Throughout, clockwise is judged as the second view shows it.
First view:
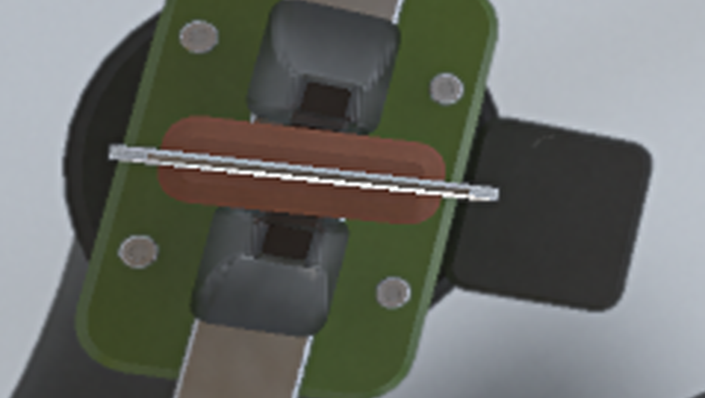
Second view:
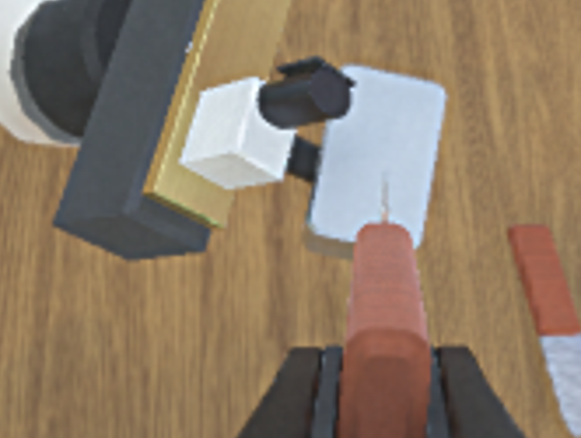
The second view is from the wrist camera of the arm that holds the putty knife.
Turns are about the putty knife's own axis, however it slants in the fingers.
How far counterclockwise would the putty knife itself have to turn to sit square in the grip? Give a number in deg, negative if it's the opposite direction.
+4.7
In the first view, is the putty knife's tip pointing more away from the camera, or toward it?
Toward
